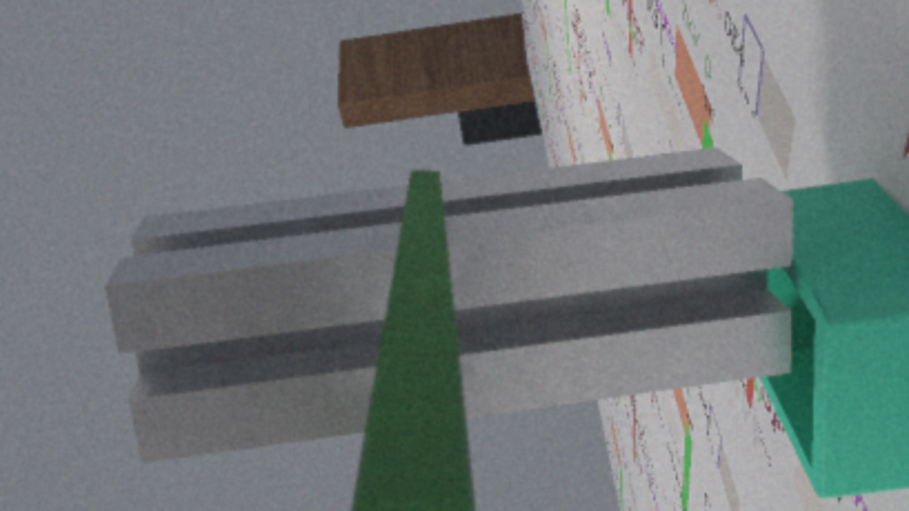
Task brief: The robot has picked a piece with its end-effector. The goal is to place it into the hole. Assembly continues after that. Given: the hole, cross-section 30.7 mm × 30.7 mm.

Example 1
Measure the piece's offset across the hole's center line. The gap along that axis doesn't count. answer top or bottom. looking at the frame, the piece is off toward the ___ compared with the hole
top
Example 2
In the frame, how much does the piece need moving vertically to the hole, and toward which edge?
15.3 mm, toward the bottom edge
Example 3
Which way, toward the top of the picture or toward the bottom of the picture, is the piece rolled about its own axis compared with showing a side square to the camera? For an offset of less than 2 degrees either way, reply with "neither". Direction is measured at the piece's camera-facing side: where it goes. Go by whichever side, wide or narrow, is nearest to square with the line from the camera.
down
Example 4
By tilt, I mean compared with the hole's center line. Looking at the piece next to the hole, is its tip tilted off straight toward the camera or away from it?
Its tip is tilted off away from the camera.
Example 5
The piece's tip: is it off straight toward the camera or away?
Away, by 8°.
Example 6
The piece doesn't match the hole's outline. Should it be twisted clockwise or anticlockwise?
clockwise
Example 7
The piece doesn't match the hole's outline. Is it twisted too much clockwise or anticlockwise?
anticlockwise
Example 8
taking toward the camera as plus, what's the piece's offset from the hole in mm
+4.9 mm
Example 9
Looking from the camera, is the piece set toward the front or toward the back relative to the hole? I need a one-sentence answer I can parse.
It is set toward the front.
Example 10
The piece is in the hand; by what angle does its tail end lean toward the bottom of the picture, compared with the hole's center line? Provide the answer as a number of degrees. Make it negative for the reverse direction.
0
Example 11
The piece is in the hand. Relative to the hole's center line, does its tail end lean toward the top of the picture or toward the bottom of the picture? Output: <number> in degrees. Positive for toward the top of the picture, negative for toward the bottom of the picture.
0
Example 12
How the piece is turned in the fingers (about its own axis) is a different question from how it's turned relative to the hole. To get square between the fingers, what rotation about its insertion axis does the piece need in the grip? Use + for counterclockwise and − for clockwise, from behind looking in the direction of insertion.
-10°
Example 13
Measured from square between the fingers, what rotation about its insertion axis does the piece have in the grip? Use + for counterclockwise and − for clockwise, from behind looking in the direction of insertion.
10°
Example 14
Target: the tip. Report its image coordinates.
(751, 253)
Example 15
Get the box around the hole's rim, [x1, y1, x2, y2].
[753, 220, 815, 469]
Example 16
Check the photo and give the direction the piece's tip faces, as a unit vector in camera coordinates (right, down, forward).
[0.99, -0.12, 0.07]
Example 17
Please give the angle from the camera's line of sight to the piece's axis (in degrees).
68
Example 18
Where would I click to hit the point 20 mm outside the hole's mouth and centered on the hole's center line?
(666, 354)
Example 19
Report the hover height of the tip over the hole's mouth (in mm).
3.4
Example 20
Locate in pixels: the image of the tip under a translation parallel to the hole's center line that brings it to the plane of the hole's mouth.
(771, 250)
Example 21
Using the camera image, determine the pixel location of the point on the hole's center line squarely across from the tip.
(761, 342)
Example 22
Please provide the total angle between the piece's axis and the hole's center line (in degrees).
8
